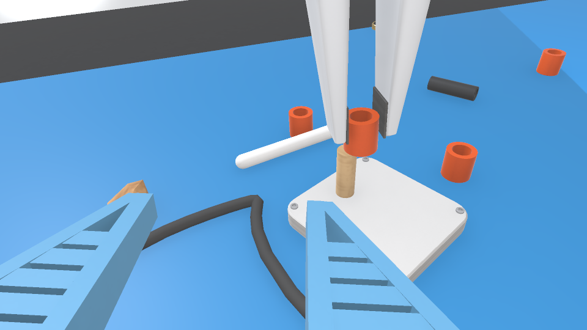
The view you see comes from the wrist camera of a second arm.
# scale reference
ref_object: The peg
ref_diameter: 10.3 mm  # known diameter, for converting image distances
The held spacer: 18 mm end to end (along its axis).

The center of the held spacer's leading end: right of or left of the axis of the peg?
Right
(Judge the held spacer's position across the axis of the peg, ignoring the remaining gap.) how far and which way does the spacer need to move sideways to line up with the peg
6.6 mm left
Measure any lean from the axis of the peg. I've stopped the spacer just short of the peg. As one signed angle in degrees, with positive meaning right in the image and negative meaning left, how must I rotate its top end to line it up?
2.6°
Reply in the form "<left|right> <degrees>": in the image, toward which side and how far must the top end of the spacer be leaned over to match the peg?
right 2.6
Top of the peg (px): [347, 150]
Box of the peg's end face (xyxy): [337, 144, 357, 156]
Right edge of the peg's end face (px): [357, 150]
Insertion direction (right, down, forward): [0.05, 0.80, 0.60]
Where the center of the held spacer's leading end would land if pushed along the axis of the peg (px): [360, 150]
